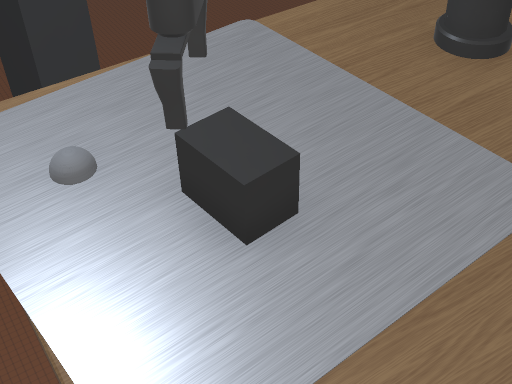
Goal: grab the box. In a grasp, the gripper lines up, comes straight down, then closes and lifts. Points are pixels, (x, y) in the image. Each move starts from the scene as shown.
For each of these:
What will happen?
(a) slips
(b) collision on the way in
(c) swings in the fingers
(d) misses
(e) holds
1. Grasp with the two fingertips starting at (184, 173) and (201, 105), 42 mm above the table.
a
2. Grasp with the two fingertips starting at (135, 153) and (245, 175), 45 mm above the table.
b
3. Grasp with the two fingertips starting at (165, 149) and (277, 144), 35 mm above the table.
a
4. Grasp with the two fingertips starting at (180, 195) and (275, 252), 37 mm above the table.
d
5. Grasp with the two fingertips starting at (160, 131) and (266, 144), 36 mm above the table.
a
